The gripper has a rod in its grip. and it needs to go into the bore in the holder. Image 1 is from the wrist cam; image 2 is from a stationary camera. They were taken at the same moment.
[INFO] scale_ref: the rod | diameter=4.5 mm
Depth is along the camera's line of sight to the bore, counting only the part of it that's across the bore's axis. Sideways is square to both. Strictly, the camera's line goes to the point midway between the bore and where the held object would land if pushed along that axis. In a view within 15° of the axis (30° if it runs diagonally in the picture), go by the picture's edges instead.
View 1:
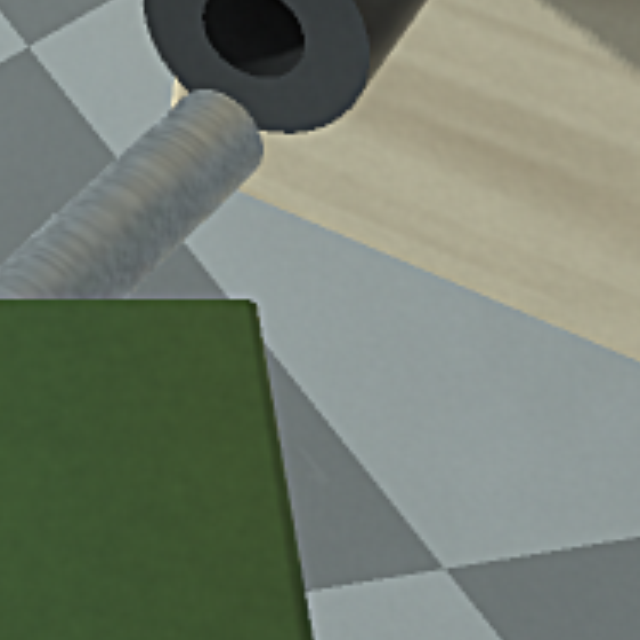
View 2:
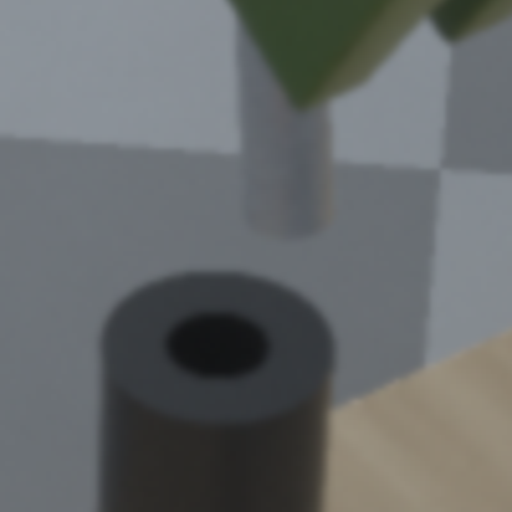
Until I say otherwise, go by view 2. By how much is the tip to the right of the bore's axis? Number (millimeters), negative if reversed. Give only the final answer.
3
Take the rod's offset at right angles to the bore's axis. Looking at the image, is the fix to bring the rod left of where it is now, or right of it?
The fix is to bring it left.
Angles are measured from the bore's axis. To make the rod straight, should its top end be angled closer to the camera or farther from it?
It should be angled closer to the camera.
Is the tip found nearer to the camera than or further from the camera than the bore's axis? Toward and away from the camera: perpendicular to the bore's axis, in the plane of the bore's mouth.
Nearer
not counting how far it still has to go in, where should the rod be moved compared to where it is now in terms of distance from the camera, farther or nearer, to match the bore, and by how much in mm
farther, 1 mm
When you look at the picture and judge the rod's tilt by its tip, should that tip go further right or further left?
The tip should go further left.
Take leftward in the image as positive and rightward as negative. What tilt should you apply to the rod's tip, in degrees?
4°
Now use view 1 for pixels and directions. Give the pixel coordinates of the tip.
(219, 133)
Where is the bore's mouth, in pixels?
(252, 31)
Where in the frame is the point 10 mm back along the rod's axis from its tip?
(83, 262)
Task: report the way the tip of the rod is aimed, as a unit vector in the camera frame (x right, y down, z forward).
[0.63, -0.56, 0.55]
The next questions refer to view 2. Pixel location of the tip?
(288, 214)
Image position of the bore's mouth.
(217, 345)
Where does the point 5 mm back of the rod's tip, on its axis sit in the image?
(285, 128)
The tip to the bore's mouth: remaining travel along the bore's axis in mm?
9 mm
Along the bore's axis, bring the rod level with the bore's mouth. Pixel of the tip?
(280, 358)
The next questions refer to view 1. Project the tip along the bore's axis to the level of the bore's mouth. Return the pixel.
(308, 17)
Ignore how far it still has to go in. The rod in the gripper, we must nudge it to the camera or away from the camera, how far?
Away from the camera, 3 mm.
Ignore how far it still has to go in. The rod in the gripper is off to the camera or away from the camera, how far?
To the camera, 3 mm.
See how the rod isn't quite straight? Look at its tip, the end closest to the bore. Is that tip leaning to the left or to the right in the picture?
Right
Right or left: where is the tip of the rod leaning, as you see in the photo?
right
